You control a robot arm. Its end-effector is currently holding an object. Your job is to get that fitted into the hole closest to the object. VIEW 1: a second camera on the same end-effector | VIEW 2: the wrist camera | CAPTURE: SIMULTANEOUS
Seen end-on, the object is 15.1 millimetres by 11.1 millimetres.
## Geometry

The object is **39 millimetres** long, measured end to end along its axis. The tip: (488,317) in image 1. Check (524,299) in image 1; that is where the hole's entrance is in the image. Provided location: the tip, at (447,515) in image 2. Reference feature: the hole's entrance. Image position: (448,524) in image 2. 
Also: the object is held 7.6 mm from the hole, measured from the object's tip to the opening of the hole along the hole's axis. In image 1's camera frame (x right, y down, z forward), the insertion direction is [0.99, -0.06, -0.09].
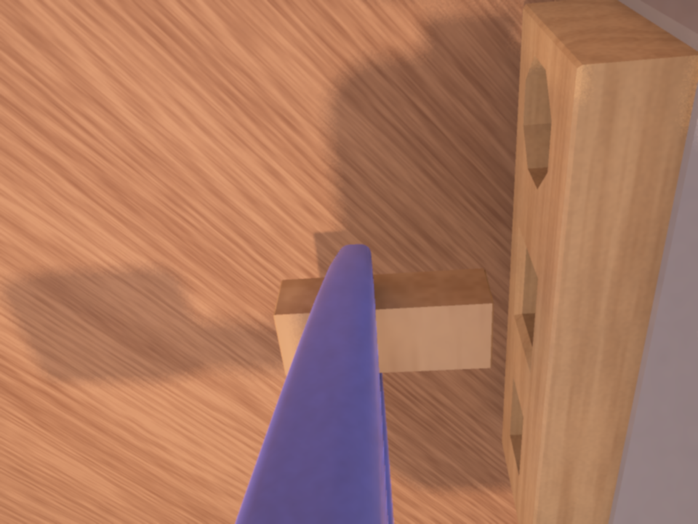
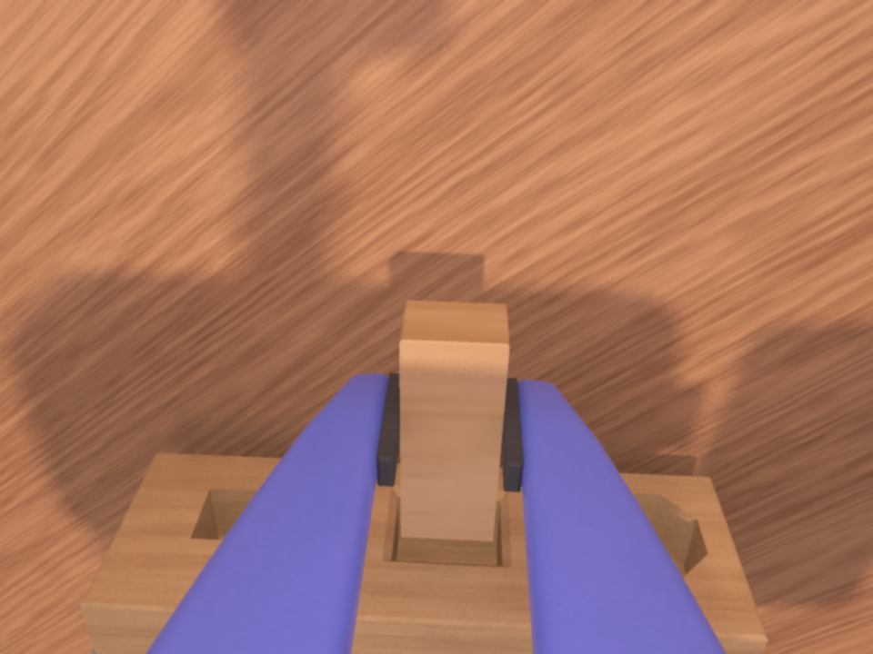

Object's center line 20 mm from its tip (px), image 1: (382,323)
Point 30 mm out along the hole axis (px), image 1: (370,307)
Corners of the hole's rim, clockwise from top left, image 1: (519,235), (535,280), (529,363), (515,314)
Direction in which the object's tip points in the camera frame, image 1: [0.99, -0.06, -0.09]
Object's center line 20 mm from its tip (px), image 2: (451,425)
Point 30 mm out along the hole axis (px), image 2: (453,393)
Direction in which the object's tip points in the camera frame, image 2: [-0.02, 0.84, 0.55]
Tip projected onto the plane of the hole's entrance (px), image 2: (446,545)
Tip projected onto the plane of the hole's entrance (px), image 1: (529,315)

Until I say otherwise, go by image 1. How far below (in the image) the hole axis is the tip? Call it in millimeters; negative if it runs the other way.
3.2

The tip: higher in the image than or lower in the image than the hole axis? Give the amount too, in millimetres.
3.2 mm lower

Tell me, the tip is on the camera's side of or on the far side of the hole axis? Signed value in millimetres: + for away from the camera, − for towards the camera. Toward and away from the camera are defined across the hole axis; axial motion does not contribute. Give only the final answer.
-3.9

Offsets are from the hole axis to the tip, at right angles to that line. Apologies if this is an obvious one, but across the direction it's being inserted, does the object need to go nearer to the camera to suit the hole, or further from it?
further

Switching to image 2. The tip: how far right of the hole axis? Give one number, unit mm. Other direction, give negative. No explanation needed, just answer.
-0.1
